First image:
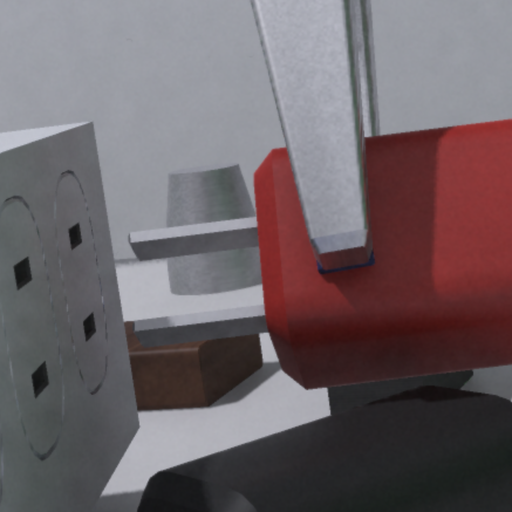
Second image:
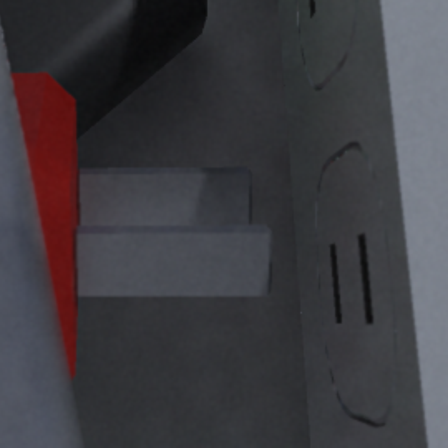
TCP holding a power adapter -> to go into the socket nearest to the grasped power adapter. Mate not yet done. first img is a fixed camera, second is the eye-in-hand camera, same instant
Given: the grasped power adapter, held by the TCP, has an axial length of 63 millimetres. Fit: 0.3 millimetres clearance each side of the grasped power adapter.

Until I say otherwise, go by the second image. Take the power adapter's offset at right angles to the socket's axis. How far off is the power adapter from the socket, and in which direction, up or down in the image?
5.0 mm up
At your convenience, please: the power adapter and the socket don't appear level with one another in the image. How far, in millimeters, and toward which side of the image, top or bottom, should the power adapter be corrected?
Toward the bottom, 5.0 mm
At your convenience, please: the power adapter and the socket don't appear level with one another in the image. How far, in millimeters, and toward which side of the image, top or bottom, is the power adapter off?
Toward the top, 5.0 mm
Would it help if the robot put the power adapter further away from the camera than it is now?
No
